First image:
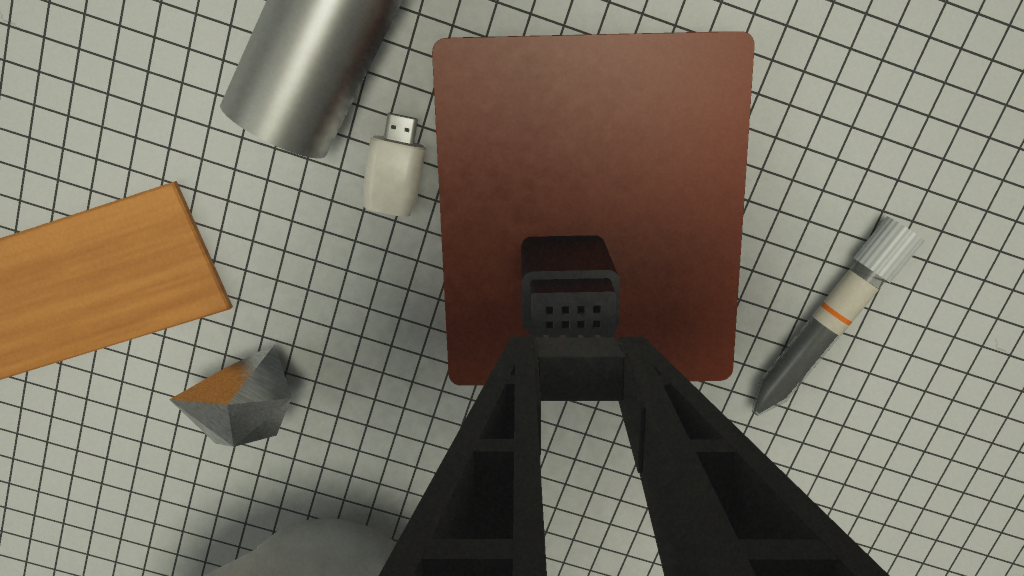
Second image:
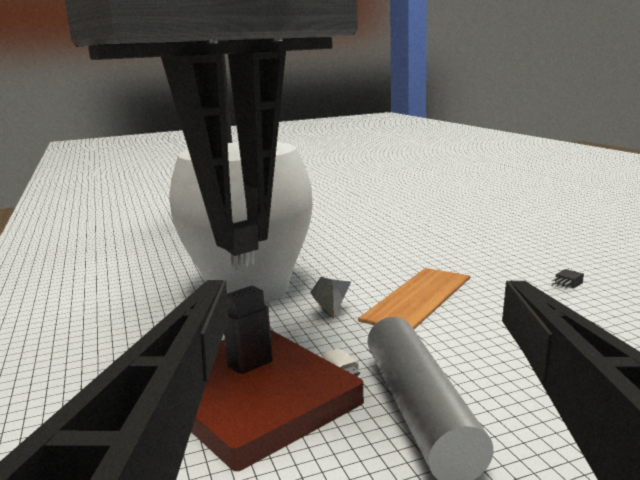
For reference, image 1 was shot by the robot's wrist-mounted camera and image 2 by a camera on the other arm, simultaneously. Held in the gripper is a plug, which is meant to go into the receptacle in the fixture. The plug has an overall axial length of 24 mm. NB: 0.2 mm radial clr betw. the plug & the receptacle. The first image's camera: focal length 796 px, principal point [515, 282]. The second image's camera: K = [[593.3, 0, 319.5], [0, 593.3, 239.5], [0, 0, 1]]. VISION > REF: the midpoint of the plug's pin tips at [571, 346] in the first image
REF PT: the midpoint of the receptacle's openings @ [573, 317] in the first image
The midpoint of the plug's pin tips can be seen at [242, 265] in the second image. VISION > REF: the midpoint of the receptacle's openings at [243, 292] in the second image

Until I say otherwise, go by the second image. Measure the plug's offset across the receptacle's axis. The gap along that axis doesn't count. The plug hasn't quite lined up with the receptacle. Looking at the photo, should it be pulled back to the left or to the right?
It should be pulled back to the left.
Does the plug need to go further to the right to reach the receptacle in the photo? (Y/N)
N
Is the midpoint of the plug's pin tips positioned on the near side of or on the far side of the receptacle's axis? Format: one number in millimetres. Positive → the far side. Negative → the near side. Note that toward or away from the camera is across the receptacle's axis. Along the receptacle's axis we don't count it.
1.3
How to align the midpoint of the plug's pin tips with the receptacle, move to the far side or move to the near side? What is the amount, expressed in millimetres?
1.3 mm to the near side
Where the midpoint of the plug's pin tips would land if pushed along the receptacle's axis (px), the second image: [245, 291]
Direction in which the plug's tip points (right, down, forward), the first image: [0.00, -0.16, 0.99]
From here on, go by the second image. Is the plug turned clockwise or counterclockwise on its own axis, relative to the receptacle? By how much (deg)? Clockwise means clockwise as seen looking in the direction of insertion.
1 degree clockwise
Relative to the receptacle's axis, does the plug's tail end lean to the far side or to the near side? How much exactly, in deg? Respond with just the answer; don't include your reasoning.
7 degrees to the near side
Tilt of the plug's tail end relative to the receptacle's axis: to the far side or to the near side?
Near side
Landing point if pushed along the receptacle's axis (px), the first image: [567, 320]
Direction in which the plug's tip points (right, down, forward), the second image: [-0.04, 0.91, 0.41]
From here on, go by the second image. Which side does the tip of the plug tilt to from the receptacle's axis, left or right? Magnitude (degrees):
4 degrees left
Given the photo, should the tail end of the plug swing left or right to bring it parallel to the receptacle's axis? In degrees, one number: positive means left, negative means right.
4
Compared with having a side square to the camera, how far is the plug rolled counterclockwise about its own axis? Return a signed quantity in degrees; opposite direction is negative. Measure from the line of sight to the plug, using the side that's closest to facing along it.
32
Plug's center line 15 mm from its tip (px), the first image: [577, 365]
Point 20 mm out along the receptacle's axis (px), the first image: [580, 352]
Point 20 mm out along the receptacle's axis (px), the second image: [240, 258]
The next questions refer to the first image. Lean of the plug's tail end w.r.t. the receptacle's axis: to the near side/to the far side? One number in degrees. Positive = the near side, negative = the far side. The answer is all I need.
8
